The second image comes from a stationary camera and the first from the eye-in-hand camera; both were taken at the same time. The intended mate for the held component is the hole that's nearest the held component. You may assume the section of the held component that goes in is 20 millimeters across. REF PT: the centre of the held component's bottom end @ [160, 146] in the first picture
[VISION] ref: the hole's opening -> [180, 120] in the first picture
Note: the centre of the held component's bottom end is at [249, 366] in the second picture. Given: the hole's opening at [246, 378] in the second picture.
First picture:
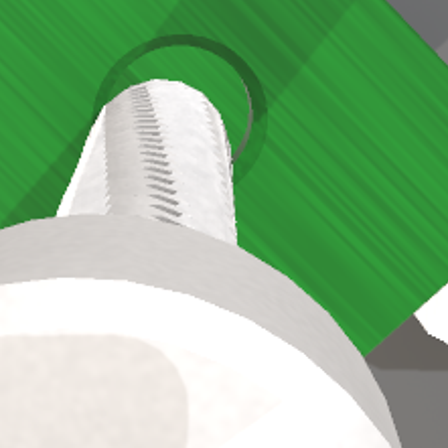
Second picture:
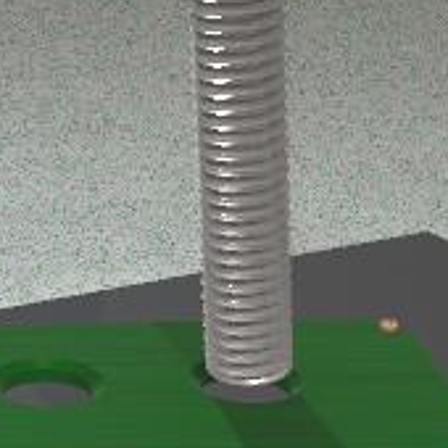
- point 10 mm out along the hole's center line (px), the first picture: [186, 138]
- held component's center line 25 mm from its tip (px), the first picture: [152, 193]
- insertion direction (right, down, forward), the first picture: [-0.01, -0.18, 0.98]
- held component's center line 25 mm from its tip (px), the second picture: [245, 264]
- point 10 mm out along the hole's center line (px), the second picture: [249, 337]
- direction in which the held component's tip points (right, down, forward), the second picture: [0.06, 0.91, 0.41]
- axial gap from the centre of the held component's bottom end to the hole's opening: 4.7 mm
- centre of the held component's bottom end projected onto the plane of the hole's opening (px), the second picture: [247, 385]
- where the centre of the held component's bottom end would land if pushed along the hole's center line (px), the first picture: [157, 138]
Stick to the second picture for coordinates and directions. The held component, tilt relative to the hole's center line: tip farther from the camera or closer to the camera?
farther
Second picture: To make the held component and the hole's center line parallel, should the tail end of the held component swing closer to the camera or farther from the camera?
farther
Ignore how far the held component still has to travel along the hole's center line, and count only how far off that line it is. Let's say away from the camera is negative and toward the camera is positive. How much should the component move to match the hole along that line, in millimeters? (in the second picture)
-4.1 mm
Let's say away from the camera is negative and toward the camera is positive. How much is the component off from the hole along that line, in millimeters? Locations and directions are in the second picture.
+4.1 mm
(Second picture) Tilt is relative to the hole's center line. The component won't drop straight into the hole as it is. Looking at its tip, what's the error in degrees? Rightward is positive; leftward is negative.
+5°
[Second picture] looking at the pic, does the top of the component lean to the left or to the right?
left
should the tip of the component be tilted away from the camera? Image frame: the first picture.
no
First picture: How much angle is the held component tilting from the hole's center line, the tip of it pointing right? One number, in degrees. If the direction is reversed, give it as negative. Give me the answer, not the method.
5
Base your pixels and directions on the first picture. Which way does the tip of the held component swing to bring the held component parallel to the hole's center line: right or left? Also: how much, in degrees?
5° left
